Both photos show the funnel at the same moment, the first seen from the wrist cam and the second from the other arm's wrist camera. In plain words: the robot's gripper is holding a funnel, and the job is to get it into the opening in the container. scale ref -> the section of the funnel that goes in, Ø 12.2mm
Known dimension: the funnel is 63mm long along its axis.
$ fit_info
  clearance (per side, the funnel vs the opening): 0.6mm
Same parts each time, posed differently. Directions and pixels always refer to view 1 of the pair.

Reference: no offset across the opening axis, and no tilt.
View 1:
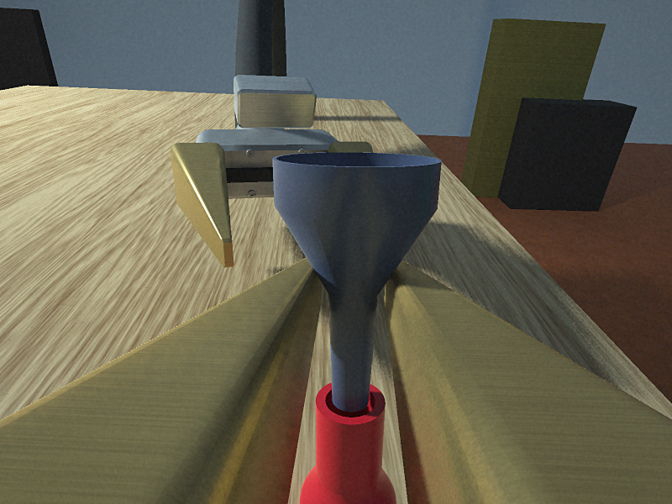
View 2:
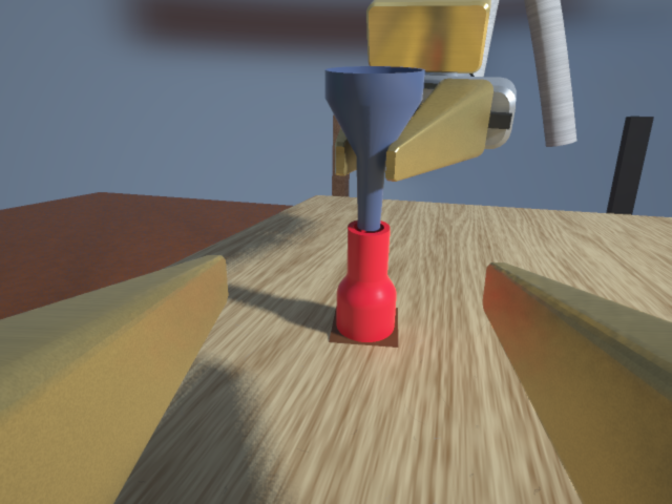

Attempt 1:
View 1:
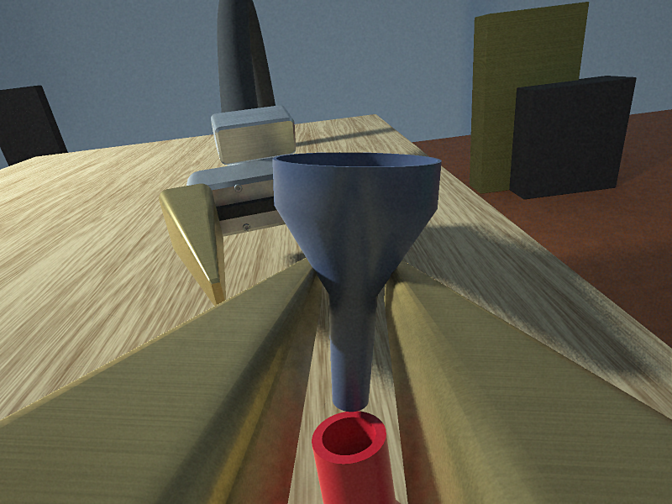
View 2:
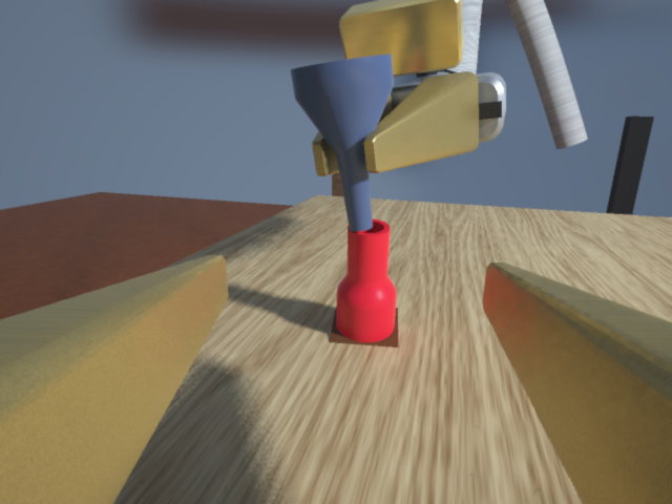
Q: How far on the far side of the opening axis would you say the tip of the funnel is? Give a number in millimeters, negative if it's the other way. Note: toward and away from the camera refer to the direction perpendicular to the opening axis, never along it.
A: 9

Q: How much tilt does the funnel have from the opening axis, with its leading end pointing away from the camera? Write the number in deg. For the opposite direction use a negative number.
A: 3

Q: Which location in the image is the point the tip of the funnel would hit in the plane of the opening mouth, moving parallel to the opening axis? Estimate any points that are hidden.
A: (352, 410)

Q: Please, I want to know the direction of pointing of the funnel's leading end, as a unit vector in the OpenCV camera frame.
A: [-0.01, 0.95, 0.30]

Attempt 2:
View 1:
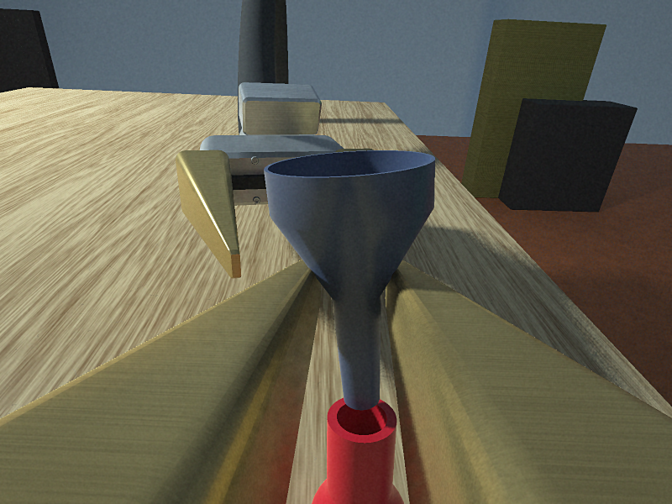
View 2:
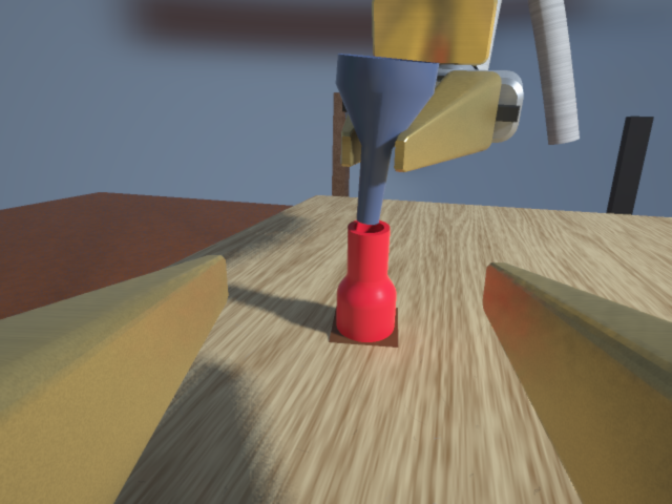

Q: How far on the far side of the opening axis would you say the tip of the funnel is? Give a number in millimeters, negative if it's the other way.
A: 3

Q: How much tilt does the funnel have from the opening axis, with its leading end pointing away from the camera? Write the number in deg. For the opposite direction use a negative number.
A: 3

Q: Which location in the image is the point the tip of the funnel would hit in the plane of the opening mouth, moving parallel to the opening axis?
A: (361, 410)

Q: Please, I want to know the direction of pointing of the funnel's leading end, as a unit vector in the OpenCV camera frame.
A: [0.07, 0.94, 0.35]
